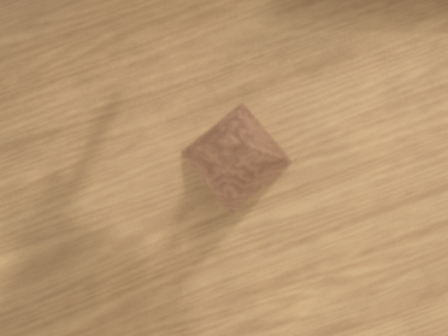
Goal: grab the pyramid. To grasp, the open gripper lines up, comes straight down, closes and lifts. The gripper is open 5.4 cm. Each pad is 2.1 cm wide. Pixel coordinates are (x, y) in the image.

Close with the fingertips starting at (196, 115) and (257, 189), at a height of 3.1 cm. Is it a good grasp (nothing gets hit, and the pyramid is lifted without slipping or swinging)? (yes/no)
yes
